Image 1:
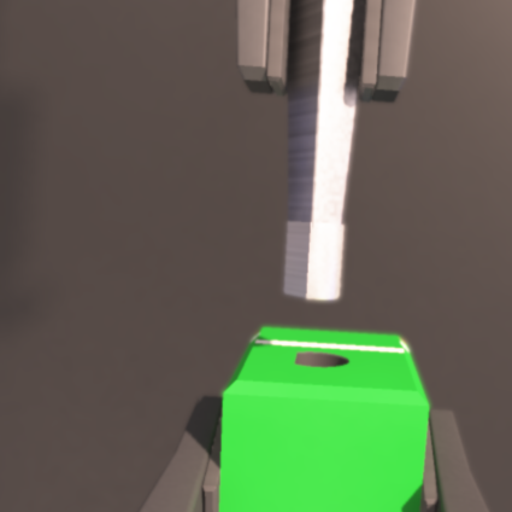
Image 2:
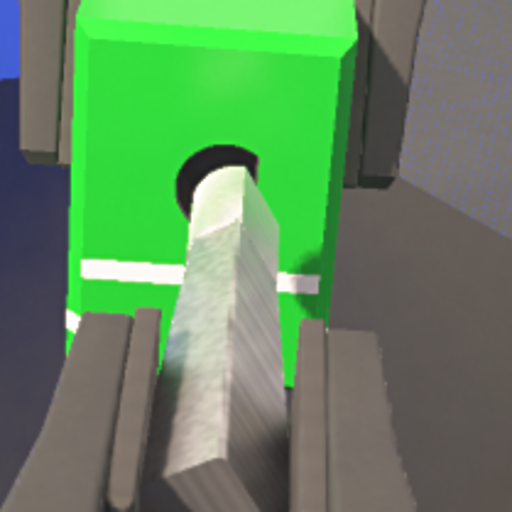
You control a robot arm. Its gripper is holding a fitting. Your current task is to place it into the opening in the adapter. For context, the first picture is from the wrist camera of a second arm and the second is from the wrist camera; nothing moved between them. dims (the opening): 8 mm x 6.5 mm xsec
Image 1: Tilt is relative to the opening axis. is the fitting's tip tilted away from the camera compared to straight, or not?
no

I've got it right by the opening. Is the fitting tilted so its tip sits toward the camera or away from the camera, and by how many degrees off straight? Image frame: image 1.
Tip toward the camera, 4°

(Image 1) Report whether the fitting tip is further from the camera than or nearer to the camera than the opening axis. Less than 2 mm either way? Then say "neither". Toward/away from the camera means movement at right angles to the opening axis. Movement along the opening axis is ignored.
nearer

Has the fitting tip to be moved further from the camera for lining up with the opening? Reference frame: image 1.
yes

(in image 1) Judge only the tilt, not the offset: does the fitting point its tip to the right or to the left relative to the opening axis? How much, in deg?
0°

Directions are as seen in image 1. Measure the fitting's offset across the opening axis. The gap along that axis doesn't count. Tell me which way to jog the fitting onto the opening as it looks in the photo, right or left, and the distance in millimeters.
Right, 1.3 millimeters

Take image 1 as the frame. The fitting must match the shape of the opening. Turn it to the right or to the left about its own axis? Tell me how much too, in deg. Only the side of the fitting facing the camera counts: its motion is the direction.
left, 31°

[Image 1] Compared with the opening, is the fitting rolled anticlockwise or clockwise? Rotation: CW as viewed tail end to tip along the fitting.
anticlockwise

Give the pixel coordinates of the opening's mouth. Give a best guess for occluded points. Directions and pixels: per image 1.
(316, 359)

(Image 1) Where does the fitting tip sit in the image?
(309, 296)

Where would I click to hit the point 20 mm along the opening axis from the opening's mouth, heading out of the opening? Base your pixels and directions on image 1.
(326, 198)

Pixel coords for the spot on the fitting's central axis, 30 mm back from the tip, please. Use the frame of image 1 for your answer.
(325, 39)

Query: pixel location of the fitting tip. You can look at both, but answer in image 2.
(239, 204)

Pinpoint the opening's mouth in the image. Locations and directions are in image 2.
(225, 190)

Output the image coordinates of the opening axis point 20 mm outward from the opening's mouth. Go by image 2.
(214, 306)

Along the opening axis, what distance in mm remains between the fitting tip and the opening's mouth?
8.4 mm

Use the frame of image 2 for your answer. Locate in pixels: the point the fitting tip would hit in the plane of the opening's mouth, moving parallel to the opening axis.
(242, 160)

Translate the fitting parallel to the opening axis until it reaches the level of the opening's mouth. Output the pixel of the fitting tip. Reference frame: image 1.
(305, 363)

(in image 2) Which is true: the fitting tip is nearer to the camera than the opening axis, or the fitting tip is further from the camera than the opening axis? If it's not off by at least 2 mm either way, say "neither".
nearer

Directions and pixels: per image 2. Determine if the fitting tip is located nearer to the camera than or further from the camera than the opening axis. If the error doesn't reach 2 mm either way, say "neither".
nearer
